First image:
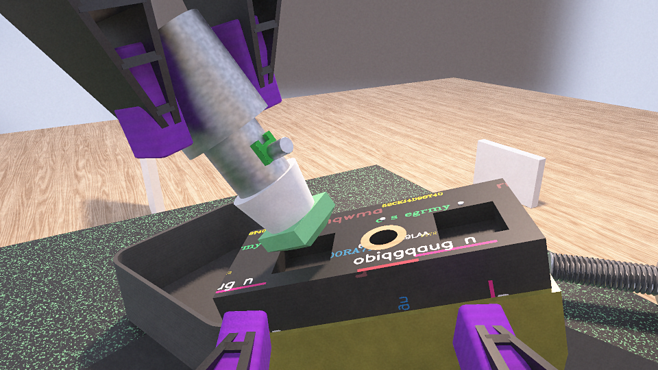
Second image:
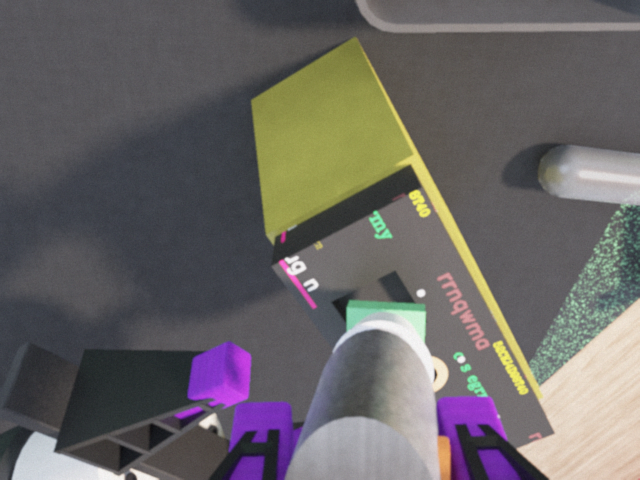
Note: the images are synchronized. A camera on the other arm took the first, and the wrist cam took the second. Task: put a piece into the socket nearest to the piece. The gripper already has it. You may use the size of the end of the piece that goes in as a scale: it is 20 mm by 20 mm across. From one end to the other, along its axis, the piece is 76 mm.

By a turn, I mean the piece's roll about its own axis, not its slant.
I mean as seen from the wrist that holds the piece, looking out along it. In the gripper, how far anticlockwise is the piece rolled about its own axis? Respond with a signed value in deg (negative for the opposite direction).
-1
